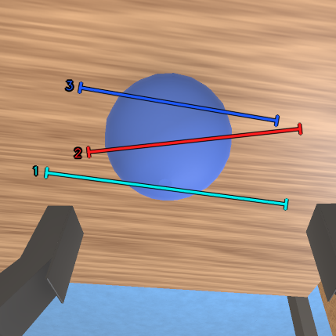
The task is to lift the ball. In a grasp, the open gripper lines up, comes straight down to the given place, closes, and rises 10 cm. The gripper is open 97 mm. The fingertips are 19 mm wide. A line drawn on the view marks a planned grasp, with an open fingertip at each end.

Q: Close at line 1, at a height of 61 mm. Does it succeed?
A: No
